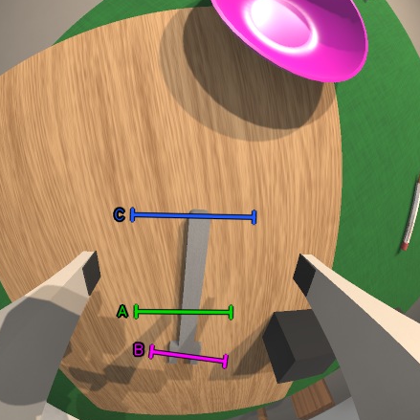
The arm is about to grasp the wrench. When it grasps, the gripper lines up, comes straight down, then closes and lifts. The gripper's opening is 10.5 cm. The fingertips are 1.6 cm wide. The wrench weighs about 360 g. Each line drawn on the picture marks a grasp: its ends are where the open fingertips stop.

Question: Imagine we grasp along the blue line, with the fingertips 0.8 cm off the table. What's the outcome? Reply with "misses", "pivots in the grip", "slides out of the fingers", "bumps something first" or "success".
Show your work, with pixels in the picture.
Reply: Open fingertips: (132, 214) and (254, 217)
Way in: clear.
The fingers overlap it by 0.3 cm from their tips.
Width at the pads: 1.7 cm
Once gripped, the pads press on it head-on.
Weight: about 360 g
Center of mass: (189, 314), 11.3 cm horizontally from the middle of where it's gripped
That's more twist than the pads can resist.
Answer: pivots in the grip
